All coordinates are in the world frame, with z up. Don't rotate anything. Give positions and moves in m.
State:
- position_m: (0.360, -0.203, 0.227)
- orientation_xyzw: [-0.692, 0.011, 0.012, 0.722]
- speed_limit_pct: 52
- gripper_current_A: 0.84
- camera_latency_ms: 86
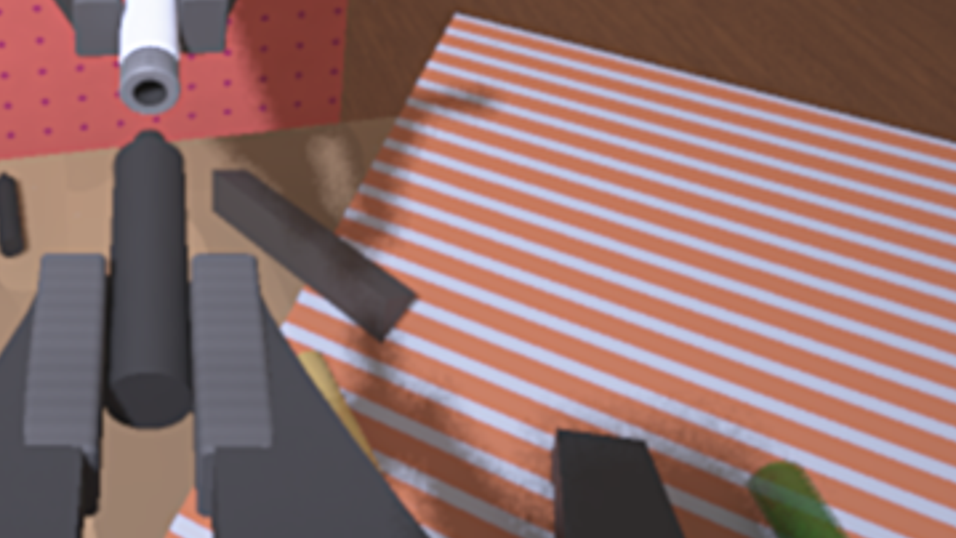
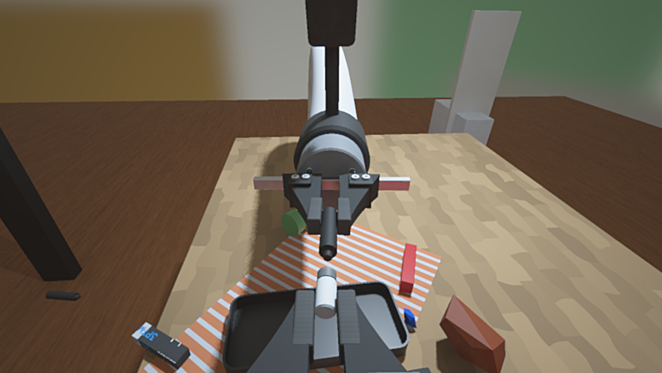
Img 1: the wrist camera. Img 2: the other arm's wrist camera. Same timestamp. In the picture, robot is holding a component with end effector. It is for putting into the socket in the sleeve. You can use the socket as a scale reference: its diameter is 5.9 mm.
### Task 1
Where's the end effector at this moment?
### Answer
(0.360, -0.203, 0.227)

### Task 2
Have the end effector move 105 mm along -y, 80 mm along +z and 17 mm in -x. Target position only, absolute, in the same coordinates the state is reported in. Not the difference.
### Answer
(0.343, -0.308, 0.307)
